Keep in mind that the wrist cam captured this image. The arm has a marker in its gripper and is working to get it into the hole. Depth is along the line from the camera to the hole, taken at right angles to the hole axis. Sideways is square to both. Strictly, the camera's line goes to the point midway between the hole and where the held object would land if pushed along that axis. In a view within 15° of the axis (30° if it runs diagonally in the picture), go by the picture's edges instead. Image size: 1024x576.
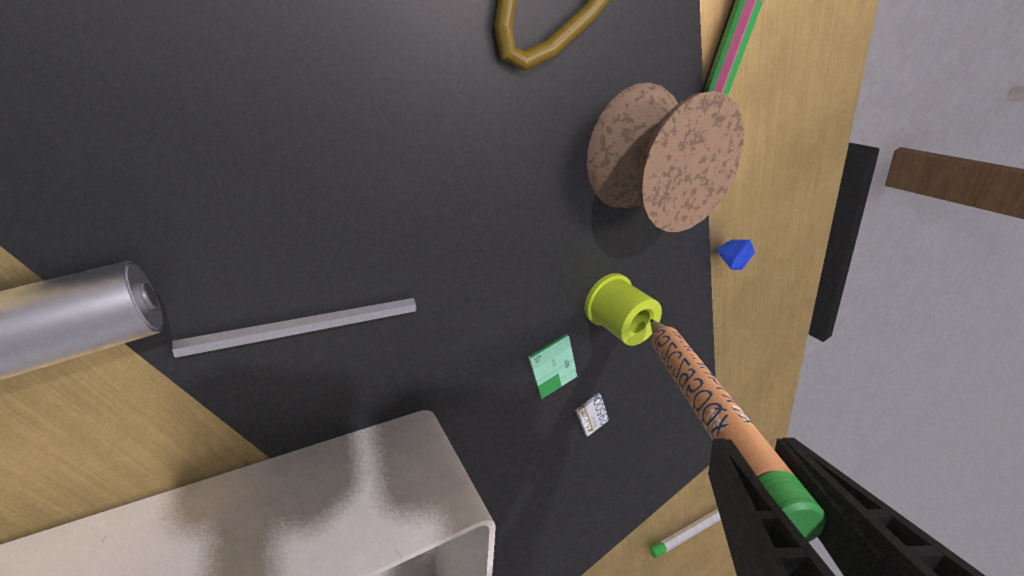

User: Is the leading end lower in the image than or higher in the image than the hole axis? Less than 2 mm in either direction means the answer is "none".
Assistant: Higher
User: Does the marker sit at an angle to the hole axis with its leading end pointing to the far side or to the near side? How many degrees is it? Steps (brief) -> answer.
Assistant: If it were straight, the marker would be seen about 57° from end-on
It's seen about 28° from end-on
Its back end leans 57 - 28 = 29° to the near side, so its leading end points to the far side
Final answer: 29° to the far side
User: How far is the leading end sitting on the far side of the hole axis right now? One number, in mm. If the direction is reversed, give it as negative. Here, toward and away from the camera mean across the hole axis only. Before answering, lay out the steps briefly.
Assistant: Leading end at [651, 319], hole at [641, 323]
Gap along the axis ≈ 1.8 mm
Pushed straight in, it lands at [648, 318]
Its miss has a component of 2.7 px to the far side
Scale that way ≈ 1.18 px/mm
Offset = 2.7 / 1.18 = 2.3 mm
Final answer: 2.3
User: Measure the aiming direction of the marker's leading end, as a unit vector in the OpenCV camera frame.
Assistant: [0.00, -0.32, 0.95]
